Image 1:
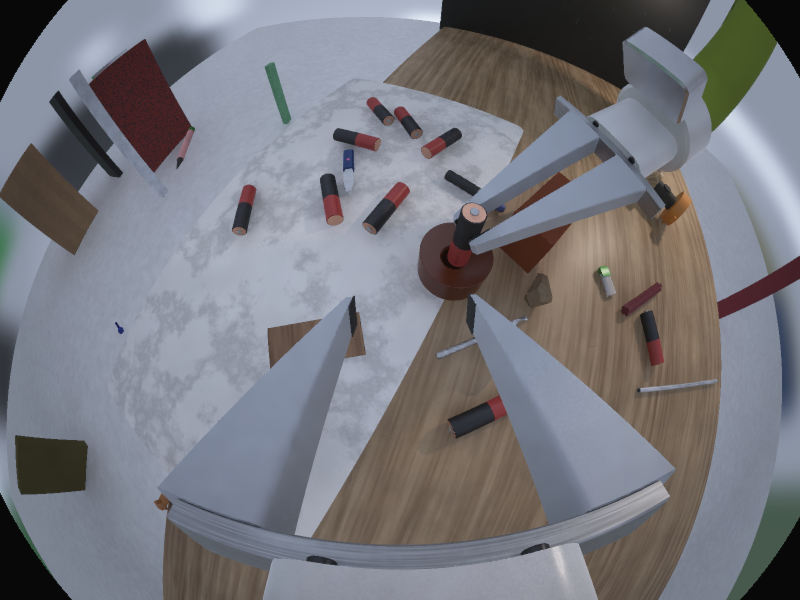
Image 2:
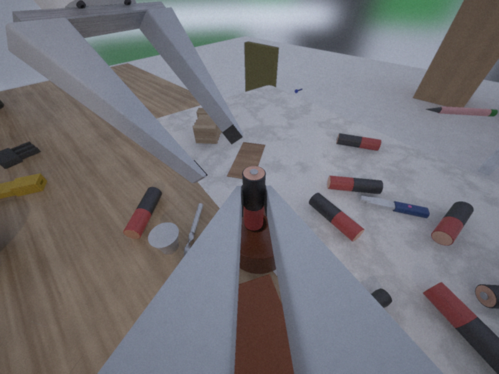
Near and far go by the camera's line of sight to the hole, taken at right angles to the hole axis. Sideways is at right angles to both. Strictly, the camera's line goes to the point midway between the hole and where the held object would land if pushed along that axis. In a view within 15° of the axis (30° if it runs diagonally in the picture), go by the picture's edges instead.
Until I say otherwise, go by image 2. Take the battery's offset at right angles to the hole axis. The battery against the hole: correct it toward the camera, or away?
away

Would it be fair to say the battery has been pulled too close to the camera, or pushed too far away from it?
pulled

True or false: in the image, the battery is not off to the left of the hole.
False

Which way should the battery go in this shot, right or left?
It should go right.

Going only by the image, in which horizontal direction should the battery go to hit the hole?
Rightward
